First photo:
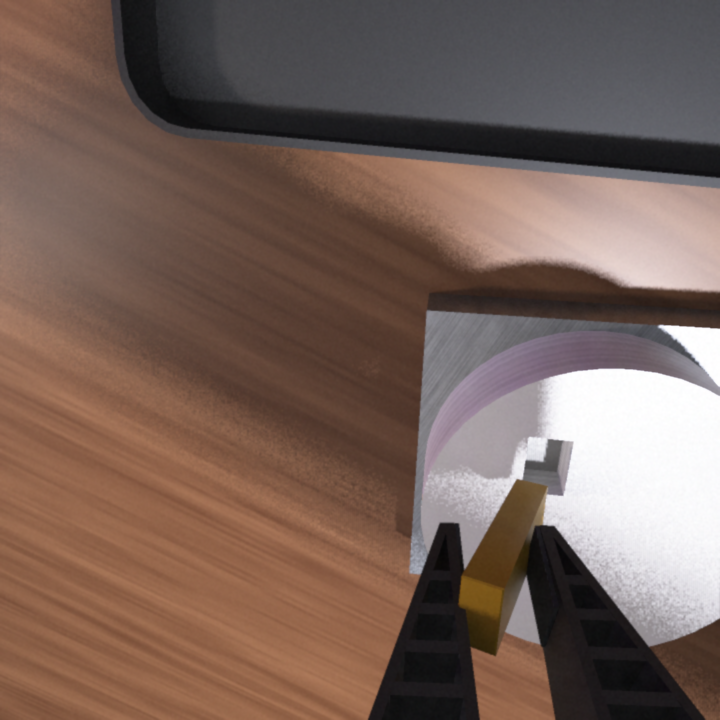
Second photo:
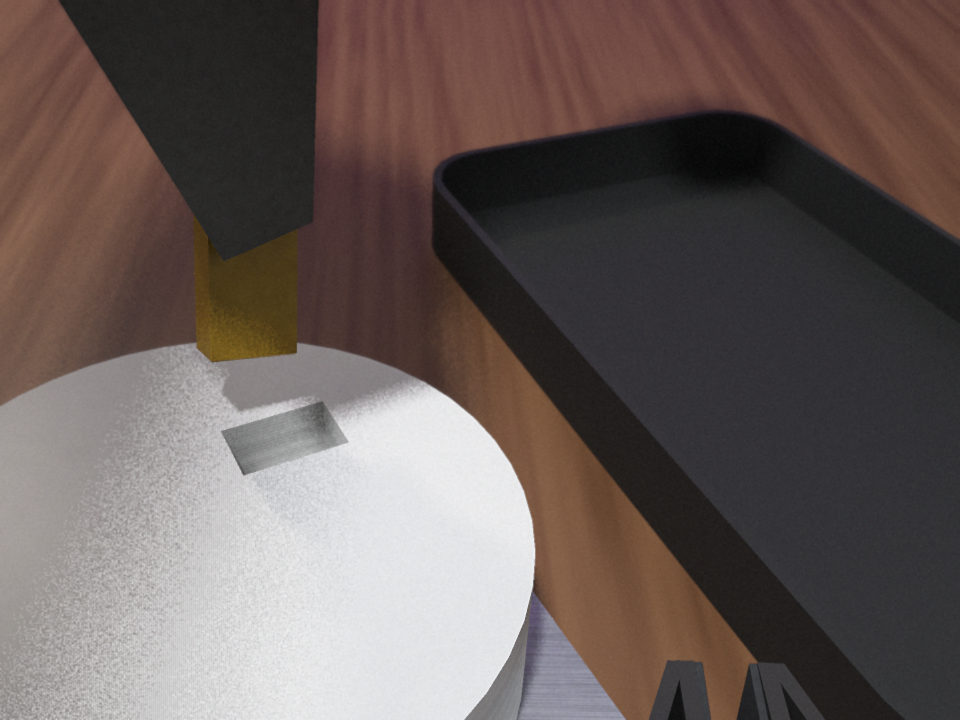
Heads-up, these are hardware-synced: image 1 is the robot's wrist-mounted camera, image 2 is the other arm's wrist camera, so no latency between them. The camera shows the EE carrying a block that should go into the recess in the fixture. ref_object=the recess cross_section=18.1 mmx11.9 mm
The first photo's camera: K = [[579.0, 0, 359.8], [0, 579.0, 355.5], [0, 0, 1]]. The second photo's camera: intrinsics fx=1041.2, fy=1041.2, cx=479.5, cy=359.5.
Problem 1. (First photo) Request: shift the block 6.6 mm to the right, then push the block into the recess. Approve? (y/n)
No. Tilt the block's tail end 13.9° to the right and 16.3° further from the camera, pivoting on its tip. Then make that move, and guide it straight in.
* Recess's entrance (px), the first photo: [546, 467]
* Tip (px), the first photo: [529, 507]
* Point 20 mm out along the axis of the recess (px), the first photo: [558, 513]
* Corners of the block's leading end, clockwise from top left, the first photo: [516, 478], [548, 485], [541, 536], [510, 527]
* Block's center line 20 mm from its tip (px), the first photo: [512, 542]
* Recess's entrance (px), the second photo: [284, 436]
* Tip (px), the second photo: [246, 352]
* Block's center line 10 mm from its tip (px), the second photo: [246, 291]
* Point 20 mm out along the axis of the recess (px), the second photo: [275, 340]
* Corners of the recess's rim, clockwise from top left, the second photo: [220, 431], [322, 401], [349, 442], [243, 475]
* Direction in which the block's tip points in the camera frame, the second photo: [-0.05, 0.96, 0.28]
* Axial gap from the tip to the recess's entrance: 14.5 mm
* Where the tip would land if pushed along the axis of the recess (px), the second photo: [255, 420]
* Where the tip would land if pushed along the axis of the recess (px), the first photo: [522, 474]
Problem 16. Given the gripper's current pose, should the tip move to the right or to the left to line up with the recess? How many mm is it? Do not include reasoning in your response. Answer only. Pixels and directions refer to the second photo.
4.6 mm right
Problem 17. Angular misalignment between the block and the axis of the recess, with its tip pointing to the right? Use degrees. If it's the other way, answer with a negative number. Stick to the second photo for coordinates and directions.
-5.6
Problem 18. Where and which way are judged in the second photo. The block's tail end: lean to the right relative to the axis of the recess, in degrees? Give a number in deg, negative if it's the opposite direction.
5.6
